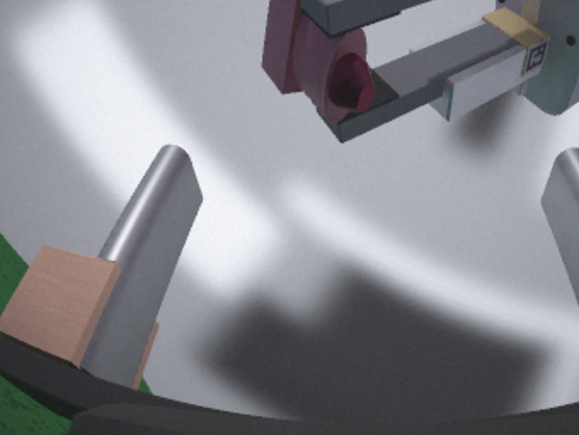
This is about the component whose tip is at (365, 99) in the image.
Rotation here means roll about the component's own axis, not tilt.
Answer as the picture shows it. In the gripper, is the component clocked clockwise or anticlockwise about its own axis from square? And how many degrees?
Clockwise, 17.6 degrees
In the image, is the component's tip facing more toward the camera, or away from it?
Toward
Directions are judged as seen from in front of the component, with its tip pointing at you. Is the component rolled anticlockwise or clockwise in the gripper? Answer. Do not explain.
Clockwise
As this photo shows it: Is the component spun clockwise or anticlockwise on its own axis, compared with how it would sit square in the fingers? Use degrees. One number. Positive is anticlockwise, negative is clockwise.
-17.6
